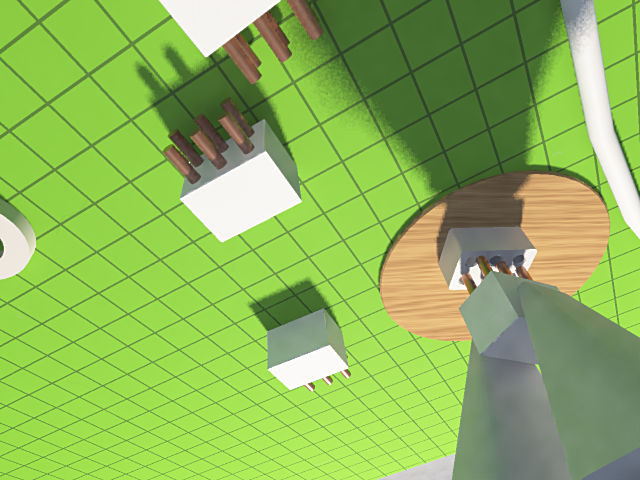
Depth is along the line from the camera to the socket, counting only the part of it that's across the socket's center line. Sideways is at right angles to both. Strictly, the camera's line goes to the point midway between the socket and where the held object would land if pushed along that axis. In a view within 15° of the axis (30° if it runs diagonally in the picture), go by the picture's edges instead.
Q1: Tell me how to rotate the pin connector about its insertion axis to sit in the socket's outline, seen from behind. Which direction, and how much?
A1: Counterclockwise, 19 degrees

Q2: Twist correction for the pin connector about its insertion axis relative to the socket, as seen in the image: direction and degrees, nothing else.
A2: counterclockwise 19°
